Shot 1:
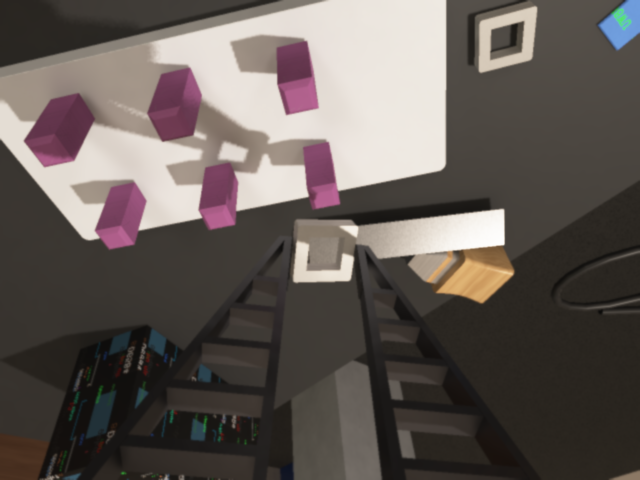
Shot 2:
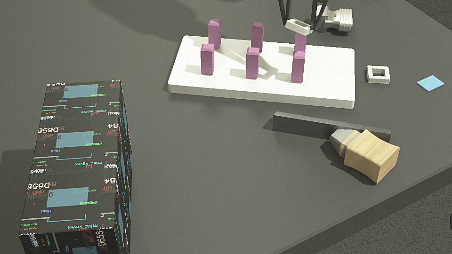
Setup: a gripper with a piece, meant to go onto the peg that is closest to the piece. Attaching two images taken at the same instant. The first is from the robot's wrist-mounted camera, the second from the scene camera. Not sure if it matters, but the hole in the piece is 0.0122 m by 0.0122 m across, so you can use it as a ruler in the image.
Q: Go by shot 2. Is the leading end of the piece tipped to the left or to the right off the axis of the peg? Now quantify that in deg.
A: 15° left
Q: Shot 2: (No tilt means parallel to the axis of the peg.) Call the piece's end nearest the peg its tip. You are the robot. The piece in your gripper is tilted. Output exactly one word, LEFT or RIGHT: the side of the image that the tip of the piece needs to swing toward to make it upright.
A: RIGHT
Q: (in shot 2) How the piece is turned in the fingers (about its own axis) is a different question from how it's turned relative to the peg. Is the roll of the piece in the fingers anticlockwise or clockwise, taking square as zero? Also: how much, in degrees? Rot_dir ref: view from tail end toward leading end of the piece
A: 1° anticlockwise
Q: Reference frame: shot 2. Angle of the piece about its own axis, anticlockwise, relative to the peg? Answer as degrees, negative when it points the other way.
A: -21
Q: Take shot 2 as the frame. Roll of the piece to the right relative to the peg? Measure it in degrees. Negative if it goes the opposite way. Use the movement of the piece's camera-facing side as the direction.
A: -21
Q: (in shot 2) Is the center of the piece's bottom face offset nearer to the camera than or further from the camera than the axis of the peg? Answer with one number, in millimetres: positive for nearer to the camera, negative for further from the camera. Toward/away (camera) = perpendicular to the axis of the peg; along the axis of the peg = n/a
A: -1
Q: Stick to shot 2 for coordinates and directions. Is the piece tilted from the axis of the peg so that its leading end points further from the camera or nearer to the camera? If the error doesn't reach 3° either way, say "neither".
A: nearer
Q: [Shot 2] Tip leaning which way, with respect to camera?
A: Toward the camera.
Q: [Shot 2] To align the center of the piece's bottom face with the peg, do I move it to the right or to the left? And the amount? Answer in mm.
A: 3 mm right
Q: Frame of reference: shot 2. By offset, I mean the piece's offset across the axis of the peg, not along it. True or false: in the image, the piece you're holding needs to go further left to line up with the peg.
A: False
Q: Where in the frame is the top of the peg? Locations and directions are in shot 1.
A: x=324, y=199
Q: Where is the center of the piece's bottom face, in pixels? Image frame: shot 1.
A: x=320, y=247
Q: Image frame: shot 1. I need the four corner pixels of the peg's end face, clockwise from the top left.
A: x=312, y=193, x=331, y=190, x=335, y=204, x=316, y=208
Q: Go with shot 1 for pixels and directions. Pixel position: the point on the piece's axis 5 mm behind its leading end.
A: x=324, y=253
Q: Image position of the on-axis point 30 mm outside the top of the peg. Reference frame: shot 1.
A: x=331, y=257
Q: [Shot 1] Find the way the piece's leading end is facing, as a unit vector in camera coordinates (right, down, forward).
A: [-0.26, -0.38, 0.89]
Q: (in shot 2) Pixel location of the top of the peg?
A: x=299, y=53
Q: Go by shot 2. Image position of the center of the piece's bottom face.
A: x=298, y=30
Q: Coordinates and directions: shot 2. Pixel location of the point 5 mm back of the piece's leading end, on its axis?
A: x=300, y=24
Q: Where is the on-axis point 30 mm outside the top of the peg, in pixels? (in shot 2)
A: x=301, y=26
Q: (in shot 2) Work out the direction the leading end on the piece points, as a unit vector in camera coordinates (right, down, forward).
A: [-0.30, 0.86, 0.41]
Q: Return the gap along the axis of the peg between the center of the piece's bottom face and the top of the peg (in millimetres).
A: 25
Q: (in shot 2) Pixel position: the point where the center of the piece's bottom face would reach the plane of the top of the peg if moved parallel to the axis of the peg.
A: x=296, y=52
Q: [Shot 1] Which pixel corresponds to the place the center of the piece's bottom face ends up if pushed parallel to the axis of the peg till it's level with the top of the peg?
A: x=316, y=199
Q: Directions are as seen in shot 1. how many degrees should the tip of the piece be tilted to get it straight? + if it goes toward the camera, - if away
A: +21°
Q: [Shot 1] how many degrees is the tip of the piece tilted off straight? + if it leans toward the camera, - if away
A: -21°
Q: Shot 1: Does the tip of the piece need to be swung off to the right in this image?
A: Yes.
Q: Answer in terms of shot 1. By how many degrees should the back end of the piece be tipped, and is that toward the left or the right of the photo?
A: 13°, toward the left.
